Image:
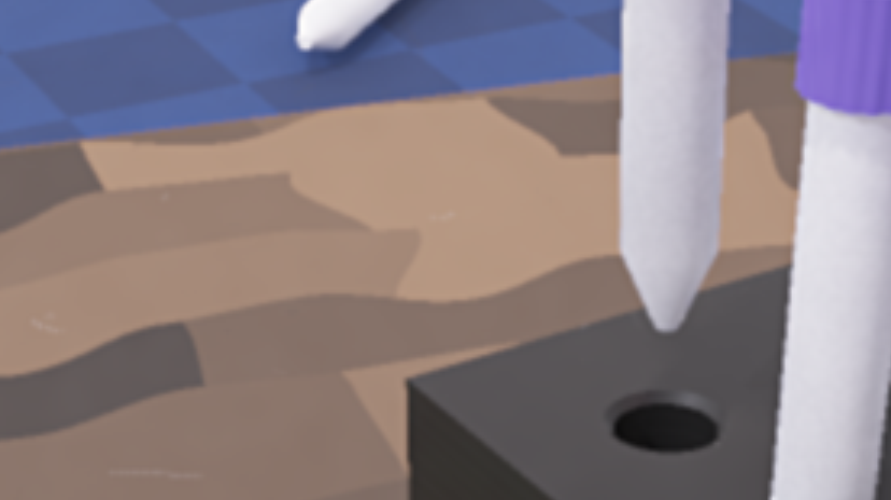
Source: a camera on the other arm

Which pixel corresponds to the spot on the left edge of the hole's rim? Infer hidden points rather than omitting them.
(613, 418)
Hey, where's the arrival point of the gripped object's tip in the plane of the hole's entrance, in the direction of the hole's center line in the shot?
(661, 425)
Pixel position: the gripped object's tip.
(666, 325)
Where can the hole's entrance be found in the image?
(666, 420)
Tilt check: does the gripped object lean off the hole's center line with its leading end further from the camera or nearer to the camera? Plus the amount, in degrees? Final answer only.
2° further
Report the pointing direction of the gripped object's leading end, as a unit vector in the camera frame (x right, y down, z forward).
[0.03, 0.74, 0.67]
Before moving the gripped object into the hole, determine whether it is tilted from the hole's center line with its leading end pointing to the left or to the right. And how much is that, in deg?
1° right
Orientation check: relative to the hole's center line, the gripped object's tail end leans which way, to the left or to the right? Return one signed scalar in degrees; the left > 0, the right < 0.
1
